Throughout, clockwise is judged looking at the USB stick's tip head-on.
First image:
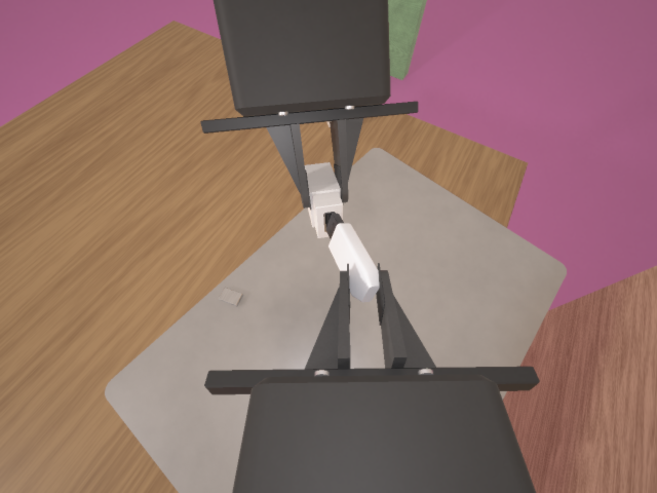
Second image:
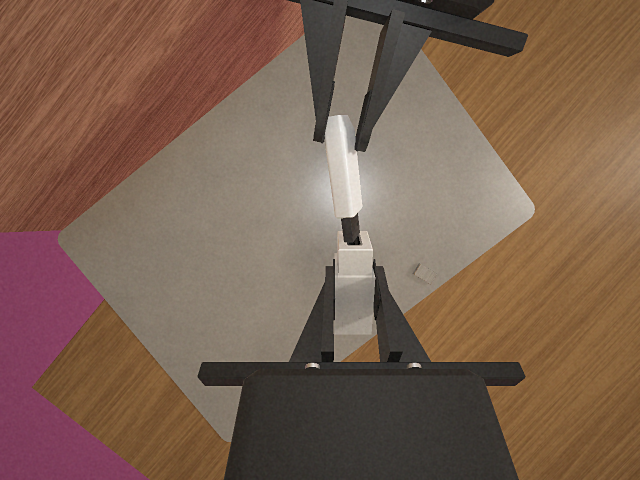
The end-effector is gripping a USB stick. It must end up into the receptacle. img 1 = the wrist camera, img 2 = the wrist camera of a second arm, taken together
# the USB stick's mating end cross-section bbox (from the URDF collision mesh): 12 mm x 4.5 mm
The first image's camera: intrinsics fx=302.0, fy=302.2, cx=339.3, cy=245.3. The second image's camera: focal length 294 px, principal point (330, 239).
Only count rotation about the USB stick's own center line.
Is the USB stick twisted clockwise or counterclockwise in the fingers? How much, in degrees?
20 degrees counterclockwise

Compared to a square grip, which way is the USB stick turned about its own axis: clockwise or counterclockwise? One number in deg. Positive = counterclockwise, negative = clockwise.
20
